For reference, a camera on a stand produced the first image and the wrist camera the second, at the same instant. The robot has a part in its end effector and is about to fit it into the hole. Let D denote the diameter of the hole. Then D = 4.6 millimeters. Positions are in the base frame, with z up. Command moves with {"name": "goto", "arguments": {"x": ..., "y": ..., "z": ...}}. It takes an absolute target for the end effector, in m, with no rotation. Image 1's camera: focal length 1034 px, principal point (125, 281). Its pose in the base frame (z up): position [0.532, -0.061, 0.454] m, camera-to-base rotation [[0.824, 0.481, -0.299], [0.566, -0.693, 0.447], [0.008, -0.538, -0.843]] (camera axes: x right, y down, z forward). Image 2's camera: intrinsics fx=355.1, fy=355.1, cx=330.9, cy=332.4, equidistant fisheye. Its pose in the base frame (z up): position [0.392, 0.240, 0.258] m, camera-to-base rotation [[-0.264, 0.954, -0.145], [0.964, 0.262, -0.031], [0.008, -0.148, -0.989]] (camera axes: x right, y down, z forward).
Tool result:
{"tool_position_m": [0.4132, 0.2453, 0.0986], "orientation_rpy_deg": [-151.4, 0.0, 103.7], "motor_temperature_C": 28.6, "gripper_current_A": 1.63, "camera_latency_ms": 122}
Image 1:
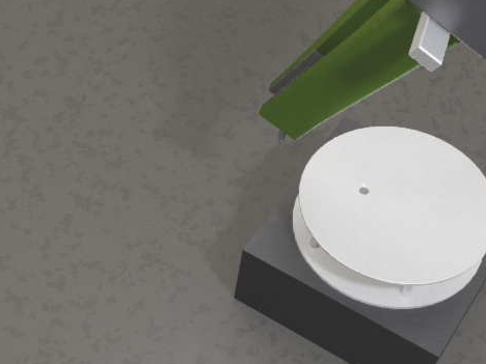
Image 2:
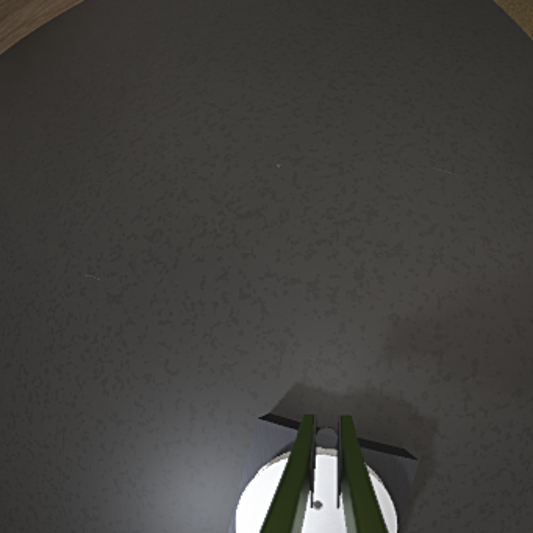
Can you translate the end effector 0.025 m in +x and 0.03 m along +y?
{"name": "goto", "arguments": {"x": 0.4382, "y": 0.2753, "z": 0.0986}}
